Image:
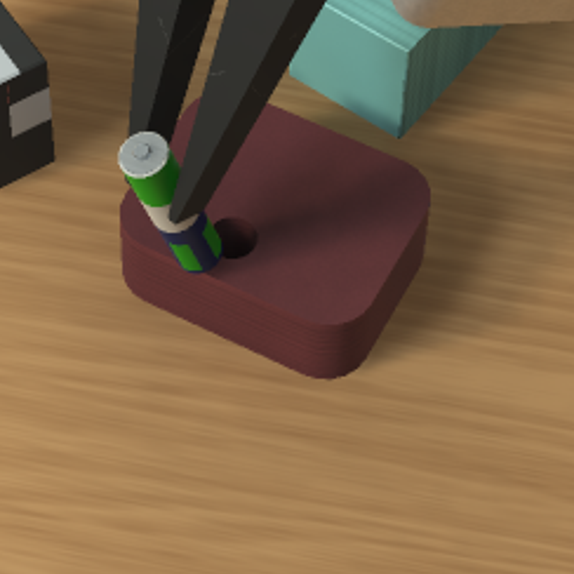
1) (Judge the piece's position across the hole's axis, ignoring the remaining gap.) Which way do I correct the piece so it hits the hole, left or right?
right

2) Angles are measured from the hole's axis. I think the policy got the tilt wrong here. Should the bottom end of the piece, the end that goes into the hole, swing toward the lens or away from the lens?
toward

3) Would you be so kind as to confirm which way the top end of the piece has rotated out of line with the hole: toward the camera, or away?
Toward

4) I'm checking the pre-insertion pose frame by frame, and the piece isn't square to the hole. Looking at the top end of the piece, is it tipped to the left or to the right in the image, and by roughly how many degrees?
To the left, about 15°

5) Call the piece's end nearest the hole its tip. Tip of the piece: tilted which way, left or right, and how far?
15° to the right

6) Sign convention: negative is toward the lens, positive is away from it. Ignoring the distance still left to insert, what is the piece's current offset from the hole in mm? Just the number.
-6.5
